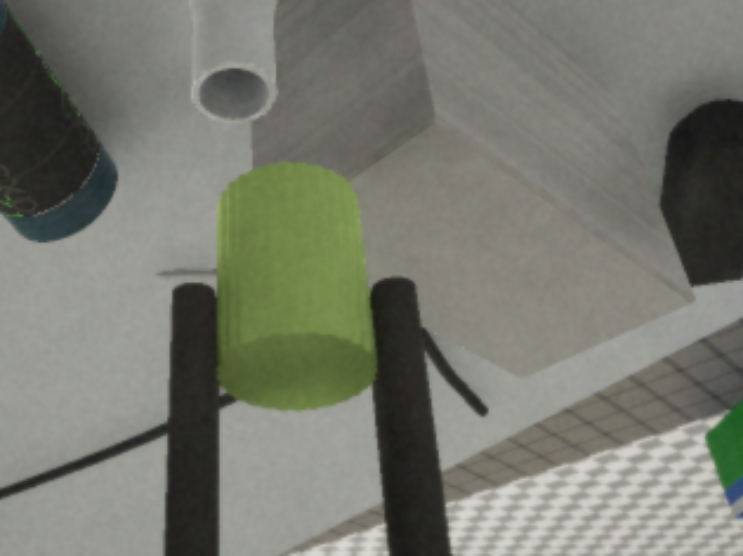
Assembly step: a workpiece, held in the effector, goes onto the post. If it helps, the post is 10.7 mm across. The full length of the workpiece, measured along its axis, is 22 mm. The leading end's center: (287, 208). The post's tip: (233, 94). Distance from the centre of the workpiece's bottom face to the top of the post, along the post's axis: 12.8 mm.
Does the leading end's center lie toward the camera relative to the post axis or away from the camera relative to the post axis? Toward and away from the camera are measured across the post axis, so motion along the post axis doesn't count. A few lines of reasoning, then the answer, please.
Leading end at (287, 208), post at (233, 94)
Gap along the axis ≈ 12.8 mm
Pushed straight on, it lands at (283, 132)
Its miss has a component of 39.6 px away from the camera
Scale that way ≈ 5.57 px/mm
Offset = 39.6 / 5.57 = 7.1 mm
Answer: away
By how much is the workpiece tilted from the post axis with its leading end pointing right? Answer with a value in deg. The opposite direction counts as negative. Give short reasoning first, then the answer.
Leading end at (287, 208)
20 mm back along its center line: (295, 353)
If it were straight, that would be at (295, 353)
The difference has a component of 0.0 px left
At about 9.36 px/mm, that's 0.0 / 9.36 = 0.0 mm
Its back end leans asin(0.0 / 20) = 0° that way
Answer: 0
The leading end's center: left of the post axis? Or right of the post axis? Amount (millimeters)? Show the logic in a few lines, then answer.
Leading end at (287, 208), post at (233, 94)
Gap along the axis ≈ 12.8 mm
Pushed straight on, it lands at (283, 132)
Its miss has a component of 48.1 px right
Scale that way ≈ 7.87 px/mm
Offset = 48.1 / 7.87 = 6.1 mm
Answer: right, 6.1 mm
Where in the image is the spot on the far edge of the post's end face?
(235, 124)
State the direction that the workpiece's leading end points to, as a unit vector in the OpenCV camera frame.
[-0.01, -0.77, 0.64]
